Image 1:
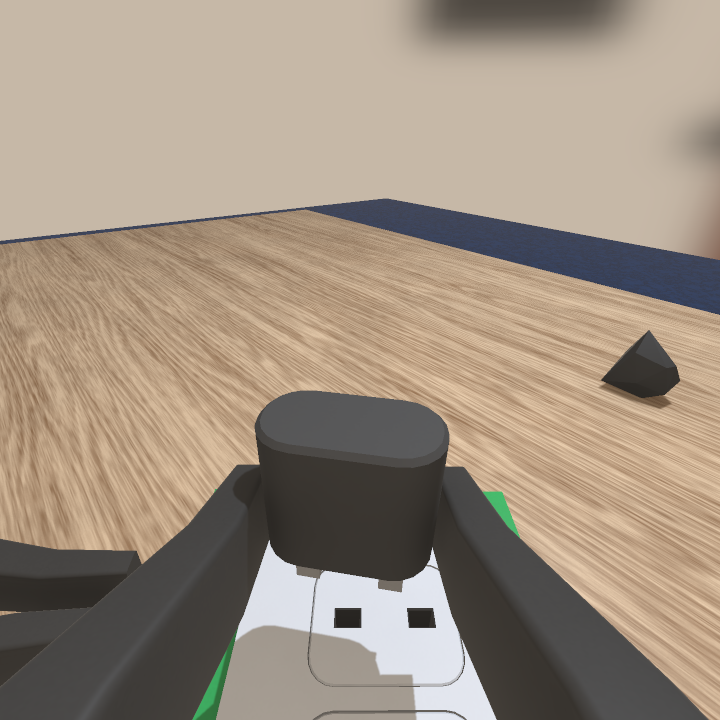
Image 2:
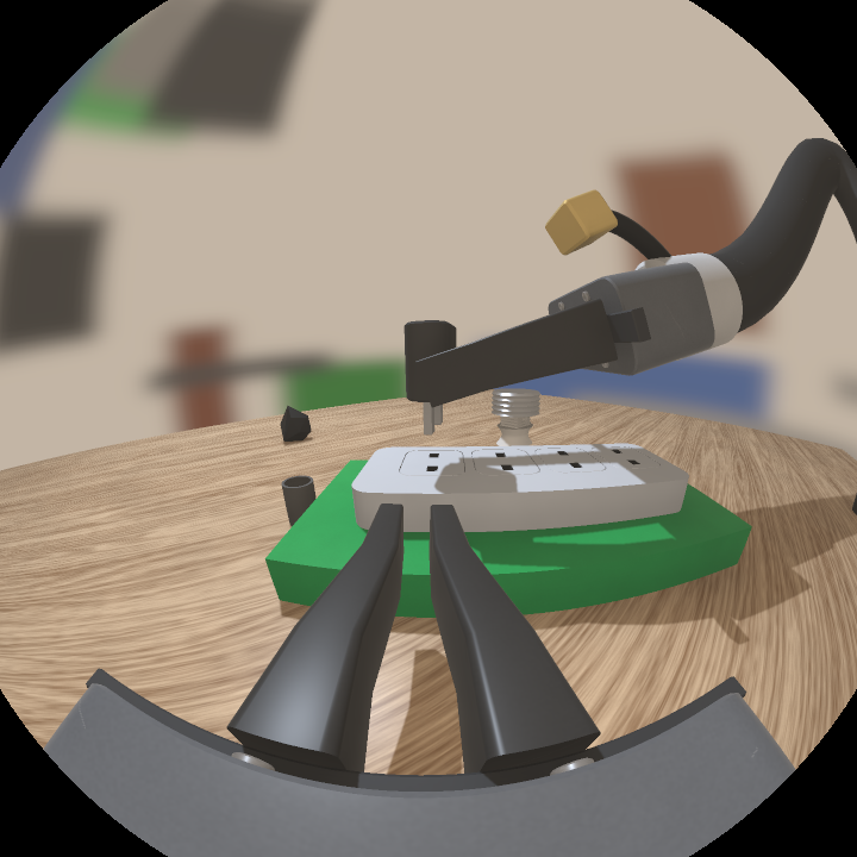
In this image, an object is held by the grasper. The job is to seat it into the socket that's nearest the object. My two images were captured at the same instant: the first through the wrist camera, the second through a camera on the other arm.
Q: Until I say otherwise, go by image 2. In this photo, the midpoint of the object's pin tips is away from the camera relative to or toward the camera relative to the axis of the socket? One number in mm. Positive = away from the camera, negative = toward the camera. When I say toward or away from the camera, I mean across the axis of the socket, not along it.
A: -11

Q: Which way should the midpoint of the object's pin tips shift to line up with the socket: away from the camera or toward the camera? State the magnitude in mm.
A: Away, 11 mm

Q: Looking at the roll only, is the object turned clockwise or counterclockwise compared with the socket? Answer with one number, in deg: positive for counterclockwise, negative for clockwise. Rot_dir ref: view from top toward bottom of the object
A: -10

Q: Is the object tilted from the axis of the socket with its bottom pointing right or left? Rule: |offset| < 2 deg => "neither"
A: neither

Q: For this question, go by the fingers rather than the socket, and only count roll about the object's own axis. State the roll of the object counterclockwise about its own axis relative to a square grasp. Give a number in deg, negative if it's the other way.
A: -10
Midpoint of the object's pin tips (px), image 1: (349, 577)
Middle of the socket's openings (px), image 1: (384, 617)
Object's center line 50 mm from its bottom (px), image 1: (351, 431)
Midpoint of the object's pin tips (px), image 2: (434, 428)
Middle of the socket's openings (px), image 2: (433, 461)
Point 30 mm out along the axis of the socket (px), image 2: (432, 409)
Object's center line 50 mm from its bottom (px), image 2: (432, 330)
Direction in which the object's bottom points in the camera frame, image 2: [0.02, 0.97, 0.23]
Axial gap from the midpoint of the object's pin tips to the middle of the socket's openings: 22 mm
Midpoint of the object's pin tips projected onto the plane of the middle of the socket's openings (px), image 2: (434, 468)
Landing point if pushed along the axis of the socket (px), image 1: (349, 622)

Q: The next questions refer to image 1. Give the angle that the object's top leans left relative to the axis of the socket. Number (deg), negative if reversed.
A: 0

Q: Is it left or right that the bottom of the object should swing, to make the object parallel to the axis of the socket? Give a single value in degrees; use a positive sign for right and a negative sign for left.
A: 0
